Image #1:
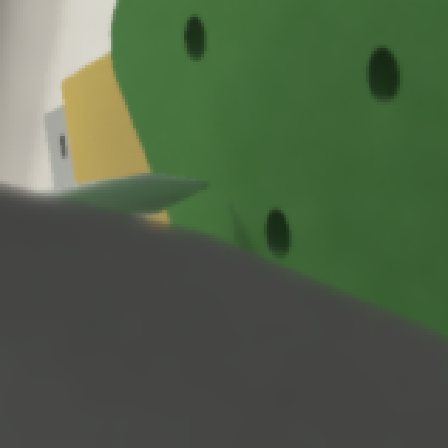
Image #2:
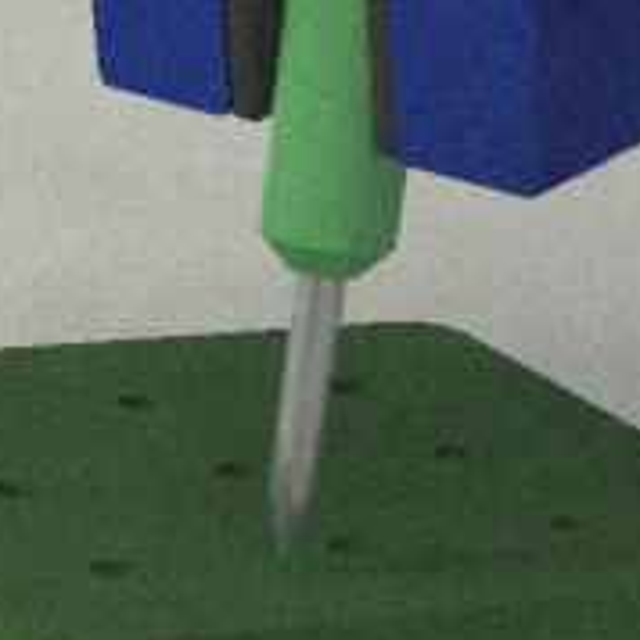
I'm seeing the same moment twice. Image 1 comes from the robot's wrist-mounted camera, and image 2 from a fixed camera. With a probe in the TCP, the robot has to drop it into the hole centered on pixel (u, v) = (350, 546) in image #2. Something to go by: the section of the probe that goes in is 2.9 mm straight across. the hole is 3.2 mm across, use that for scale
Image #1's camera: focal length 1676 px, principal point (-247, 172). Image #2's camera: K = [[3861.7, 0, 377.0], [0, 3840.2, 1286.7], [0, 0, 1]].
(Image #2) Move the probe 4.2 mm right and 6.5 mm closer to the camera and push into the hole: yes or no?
No. That move goes the wrong way. Tilt the probe's rear end 4 degrees left and 4 degrees closer to the camera, pivoting on its tip. Shift the probe 4.2 mm right and 6.5 mm farther from the camera. Then guide it straight in.
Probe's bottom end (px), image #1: (207, 184)
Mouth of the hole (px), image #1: (277, 234)
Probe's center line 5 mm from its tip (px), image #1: (141, 195)
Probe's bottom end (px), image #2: (283, 557)
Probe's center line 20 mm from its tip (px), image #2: (328, 229)
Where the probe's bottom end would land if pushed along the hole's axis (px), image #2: (282, 574)
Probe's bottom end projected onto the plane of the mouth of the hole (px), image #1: (222, 182)
